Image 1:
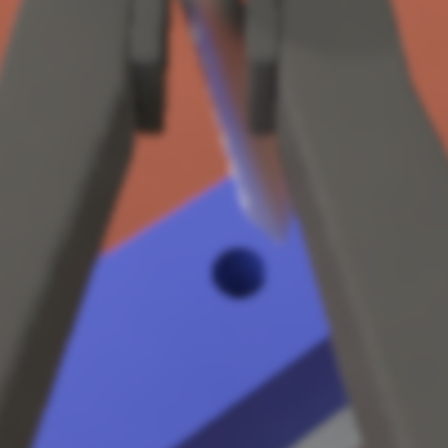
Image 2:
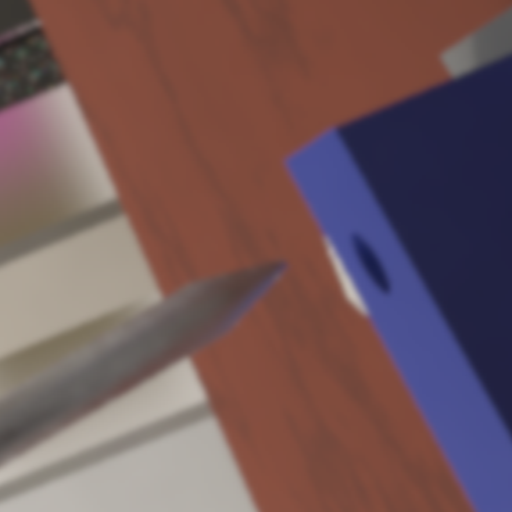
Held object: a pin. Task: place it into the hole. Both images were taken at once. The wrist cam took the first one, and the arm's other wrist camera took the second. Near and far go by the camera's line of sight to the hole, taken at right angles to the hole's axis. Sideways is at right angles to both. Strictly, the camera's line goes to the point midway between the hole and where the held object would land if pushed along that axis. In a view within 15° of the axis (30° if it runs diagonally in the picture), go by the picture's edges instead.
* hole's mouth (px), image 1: [238, 272]
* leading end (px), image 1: [282, 243]
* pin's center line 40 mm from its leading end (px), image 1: [214, 11]
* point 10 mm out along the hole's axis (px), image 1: [238, 224]
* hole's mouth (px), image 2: [370, 263]
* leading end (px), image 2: [285, 262]
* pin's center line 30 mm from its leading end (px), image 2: [24, 418]
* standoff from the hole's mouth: 8.1 mm
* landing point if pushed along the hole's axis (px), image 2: [363, 229]
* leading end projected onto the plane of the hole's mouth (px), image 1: [281, 281]

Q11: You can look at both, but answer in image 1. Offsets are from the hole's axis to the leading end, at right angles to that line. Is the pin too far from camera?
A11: No

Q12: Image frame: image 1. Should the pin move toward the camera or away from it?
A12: away

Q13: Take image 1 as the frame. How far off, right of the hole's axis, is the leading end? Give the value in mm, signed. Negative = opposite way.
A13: 4.7

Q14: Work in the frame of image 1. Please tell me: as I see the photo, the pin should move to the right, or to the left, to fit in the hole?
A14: To the left

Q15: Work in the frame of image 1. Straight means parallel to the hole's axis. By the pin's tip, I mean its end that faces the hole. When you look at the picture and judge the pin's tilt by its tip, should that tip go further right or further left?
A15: The tip should go further left.

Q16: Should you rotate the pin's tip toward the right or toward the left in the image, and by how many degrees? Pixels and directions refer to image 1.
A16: Toward the left, 10°
